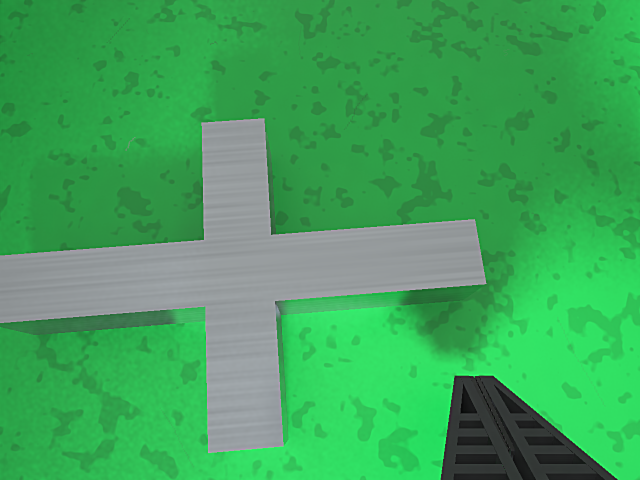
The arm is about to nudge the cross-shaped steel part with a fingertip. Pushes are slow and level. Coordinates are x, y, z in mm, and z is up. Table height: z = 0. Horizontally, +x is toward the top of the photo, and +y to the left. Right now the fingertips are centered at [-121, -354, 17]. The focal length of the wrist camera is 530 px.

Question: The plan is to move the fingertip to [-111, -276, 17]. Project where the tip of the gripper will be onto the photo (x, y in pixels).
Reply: [194, 358]

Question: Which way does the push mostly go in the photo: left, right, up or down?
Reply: left

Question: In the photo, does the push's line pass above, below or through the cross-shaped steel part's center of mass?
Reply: Below it

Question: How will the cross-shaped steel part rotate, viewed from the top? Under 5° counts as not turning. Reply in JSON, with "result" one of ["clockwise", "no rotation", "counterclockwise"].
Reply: {"result": "clockwise"}

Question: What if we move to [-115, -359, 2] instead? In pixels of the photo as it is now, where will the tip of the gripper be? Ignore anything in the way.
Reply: [475, 375]

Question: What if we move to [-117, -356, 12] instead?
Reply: [473, 381]
